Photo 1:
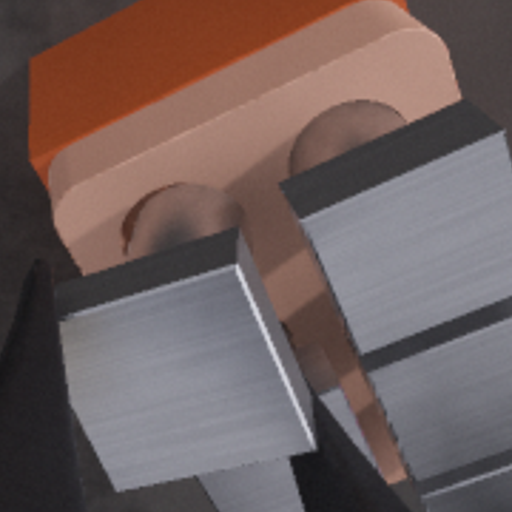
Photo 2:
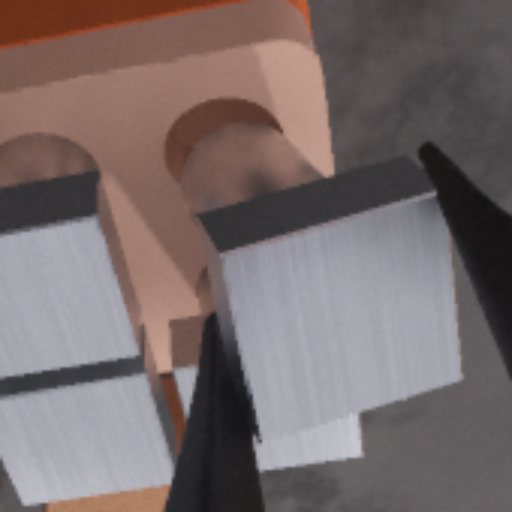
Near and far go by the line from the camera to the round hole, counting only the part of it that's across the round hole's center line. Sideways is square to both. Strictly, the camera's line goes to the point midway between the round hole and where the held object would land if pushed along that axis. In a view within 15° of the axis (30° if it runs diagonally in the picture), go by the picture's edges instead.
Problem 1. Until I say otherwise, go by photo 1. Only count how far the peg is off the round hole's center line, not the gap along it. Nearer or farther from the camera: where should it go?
farther
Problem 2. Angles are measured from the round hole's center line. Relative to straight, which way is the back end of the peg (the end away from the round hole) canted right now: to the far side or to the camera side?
Camera side
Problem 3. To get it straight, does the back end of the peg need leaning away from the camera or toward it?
Away from the camera
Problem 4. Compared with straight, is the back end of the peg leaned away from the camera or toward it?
Toward the camera
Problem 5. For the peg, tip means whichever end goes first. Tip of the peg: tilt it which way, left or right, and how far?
11.9° to the left
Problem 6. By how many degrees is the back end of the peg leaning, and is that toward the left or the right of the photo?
11.9°, toward the left.
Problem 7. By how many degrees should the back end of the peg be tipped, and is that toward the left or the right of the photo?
11.9°, toward the right.
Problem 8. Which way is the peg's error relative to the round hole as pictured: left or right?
Right
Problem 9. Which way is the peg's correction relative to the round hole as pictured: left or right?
Left
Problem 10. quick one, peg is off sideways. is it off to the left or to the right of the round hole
to the right
